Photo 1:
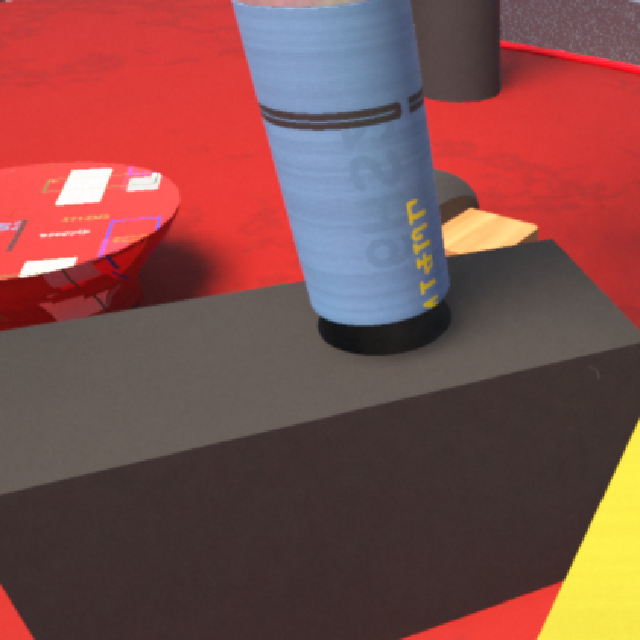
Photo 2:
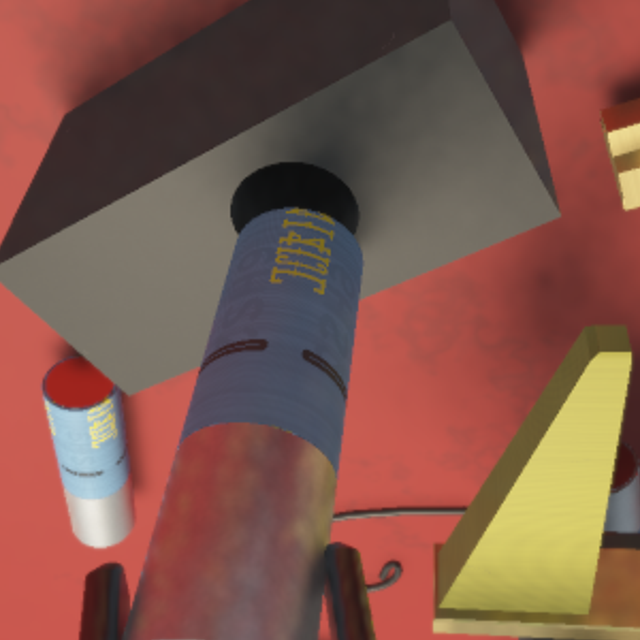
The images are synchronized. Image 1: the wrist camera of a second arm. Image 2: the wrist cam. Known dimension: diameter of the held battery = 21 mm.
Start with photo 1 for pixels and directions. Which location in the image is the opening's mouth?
(385, 318)
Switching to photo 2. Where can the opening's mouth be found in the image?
(294, 215)
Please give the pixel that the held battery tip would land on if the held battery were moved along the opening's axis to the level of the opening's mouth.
(301, 231)
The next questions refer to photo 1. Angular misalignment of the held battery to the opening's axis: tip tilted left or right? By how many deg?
Right, 3°
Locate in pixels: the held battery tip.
(381, 291)
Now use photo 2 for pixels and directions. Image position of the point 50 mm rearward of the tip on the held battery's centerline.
(244, 525)
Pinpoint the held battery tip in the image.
(299, 258)
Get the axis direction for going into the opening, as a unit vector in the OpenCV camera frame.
[0.07, -0.68, 0.73]
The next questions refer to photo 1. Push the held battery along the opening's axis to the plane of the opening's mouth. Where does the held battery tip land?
(386, 329)
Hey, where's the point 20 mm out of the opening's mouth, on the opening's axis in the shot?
(371, 204)
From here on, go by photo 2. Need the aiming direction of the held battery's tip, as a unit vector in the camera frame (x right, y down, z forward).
[0.13, -0.68, 0.72]
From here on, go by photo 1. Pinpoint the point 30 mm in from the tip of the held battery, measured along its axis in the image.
(342, 94)
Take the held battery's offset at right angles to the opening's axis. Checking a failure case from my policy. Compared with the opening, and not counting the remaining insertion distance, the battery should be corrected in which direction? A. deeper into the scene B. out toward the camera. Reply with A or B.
A
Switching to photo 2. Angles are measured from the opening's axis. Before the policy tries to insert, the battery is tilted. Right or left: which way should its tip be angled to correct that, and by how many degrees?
Left, 4 degrees
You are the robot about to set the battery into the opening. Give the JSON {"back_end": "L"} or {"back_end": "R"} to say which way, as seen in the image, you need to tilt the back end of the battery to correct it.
{"back_end": "R"}
